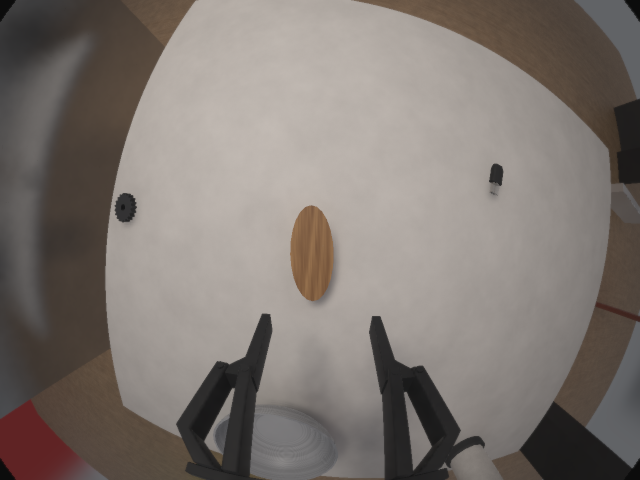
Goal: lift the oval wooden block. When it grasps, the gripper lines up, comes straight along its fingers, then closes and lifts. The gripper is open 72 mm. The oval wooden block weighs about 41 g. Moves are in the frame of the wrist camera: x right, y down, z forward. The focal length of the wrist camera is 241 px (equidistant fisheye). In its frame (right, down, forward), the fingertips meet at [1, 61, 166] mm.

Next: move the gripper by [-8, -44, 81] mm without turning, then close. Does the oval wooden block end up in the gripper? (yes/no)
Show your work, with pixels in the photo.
Open fingertips: [277, 255] and [347, 257]
Their height above the table: 26 mm
Way in: clear.
Between the pads: nothing. They close 5 mm short of it.
Answer: no

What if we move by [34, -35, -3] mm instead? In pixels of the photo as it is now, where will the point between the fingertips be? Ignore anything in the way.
[370, 277]

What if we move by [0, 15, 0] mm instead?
[320, 343]
